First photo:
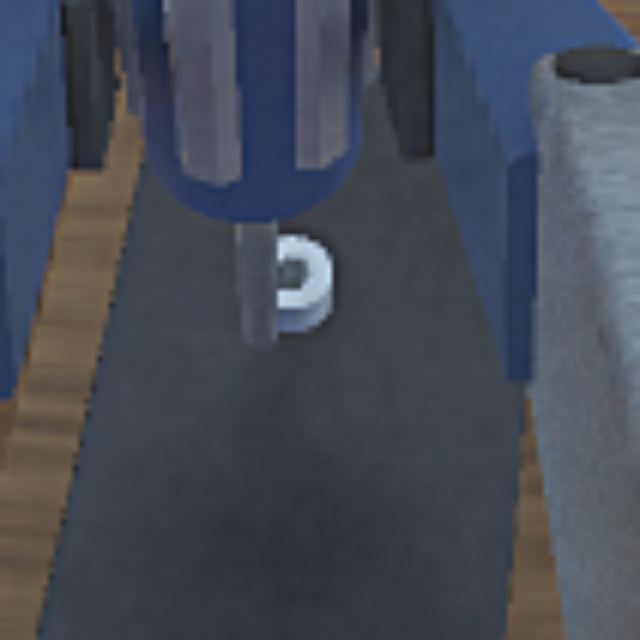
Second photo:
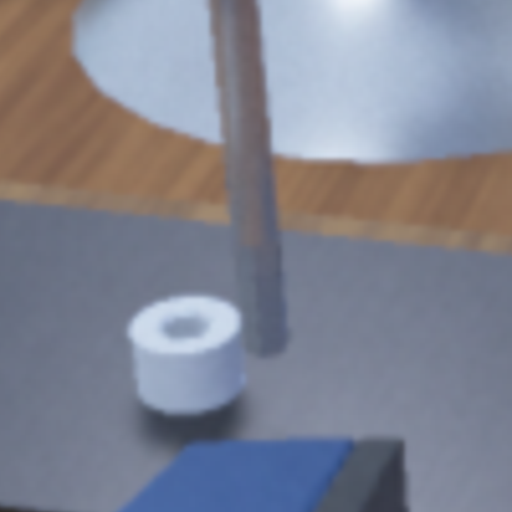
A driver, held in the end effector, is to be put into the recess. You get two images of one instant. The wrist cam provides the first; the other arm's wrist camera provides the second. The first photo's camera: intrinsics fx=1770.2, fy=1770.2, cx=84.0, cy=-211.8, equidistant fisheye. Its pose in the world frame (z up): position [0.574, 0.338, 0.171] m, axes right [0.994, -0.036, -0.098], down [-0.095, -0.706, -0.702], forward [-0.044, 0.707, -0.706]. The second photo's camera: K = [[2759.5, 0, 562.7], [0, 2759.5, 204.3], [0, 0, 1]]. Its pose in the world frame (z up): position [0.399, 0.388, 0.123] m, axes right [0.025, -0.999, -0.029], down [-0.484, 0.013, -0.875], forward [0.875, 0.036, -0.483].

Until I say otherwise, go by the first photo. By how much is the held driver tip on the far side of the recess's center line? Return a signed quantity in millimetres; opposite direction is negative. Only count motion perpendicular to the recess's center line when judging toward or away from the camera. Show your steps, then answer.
The first photo: bottom at (260,334), recess at (290,272)
The second photo: bottom at (266,347), recess at (185,325)
Let g be the gap along the axis, d the offset away from the first photo's camera, and s the offset to the right in the first photo
s ≈ -3.1 mm
In the first photo it looks -6.2 mm out along the axis: 0.48 g + 0.87 d + 0.02 s = -6.2
In the second photo it looks -2.4 mm out along the axis: 0.86 g + 0.14 d + 0.49 s = -2.4
Solving: g = 0.1 mm, d = -7.1 mm
Answer: -7.1
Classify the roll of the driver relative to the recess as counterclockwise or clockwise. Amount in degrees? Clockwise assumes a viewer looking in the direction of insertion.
Unclear from this view: somewhere between 5° counterclockwise and 44° counterclockwise. I'd look again from closer, or from another side.
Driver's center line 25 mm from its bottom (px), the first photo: (255,205)
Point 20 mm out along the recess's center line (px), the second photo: (159,96)
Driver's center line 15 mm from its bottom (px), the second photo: (250,175)
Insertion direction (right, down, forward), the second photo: [0.03, 0.88, 0.48]
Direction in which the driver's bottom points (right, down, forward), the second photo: [0.03, 0.88, 0.48]
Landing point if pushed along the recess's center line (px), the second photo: (266,349)
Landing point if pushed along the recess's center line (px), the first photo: (260,335)
